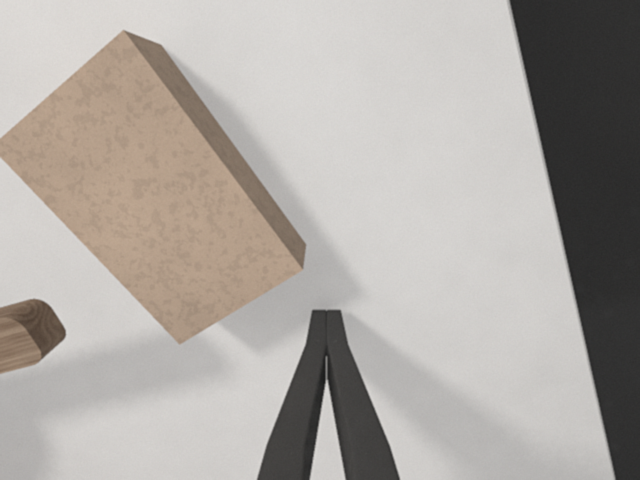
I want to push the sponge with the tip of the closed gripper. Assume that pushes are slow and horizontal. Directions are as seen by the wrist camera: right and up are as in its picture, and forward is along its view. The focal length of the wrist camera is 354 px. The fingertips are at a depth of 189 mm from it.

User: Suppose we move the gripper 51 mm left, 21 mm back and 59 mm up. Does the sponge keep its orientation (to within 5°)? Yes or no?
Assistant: No
